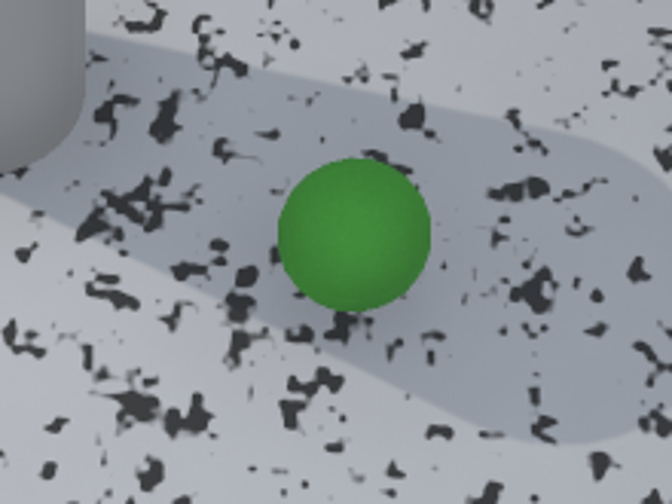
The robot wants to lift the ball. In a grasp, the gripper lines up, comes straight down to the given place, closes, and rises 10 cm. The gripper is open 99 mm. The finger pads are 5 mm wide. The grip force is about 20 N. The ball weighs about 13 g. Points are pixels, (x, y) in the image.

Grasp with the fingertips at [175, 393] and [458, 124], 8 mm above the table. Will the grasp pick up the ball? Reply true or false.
true
